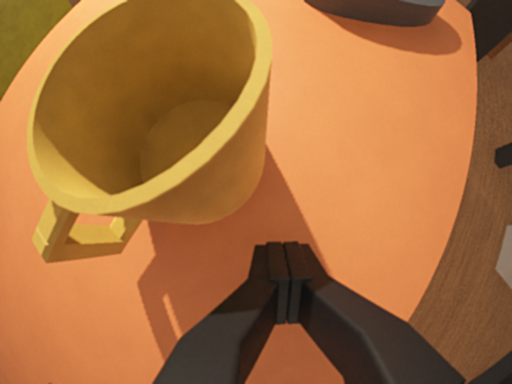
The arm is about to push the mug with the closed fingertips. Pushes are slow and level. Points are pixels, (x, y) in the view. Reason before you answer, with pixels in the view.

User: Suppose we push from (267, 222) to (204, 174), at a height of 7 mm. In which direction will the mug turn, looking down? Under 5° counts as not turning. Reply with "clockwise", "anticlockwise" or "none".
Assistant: Center of mass: (167, 142)
The line of the push goes through the center of mass.
That leaves almost no lever to turn it.
Answer: none
